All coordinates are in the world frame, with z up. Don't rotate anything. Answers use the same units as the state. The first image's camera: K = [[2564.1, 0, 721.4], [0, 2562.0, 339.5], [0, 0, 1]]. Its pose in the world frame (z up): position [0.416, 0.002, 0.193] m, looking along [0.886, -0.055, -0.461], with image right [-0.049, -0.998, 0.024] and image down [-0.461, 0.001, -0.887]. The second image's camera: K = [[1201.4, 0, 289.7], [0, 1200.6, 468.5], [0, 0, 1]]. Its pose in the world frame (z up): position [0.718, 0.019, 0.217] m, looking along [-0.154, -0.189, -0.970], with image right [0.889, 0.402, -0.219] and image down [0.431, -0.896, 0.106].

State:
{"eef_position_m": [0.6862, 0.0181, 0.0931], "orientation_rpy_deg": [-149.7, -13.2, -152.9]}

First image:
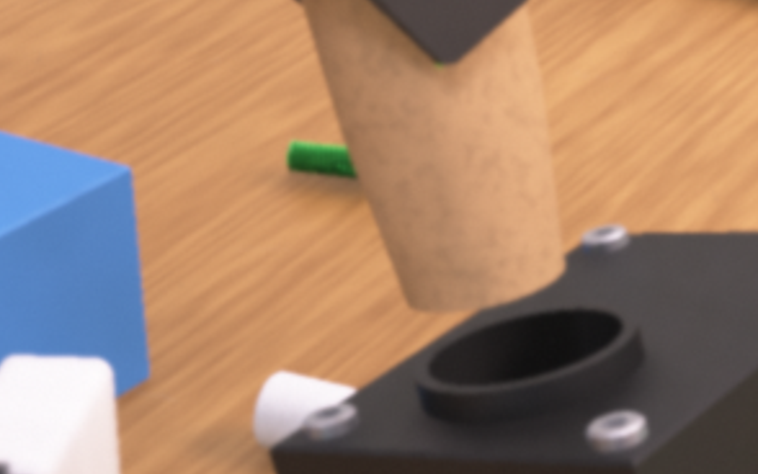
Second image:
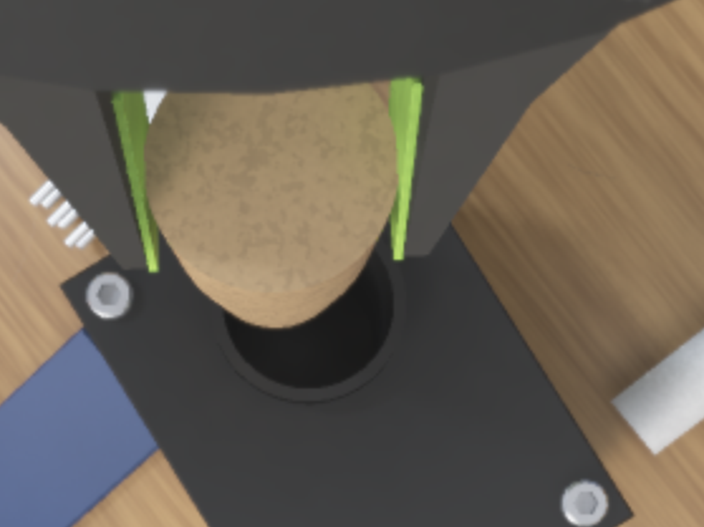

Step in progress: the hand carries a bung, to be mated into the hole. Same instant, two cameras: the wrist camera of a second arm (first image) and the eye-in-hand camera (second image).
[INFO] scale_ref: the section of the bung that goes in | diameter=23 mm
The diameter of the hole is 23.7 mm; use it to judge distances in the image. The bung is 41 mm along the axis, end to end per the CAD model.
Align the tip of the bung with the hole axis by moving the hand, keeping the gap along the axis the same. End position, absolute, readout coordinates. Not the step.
[0.6920, 0.0160, 0.0927]
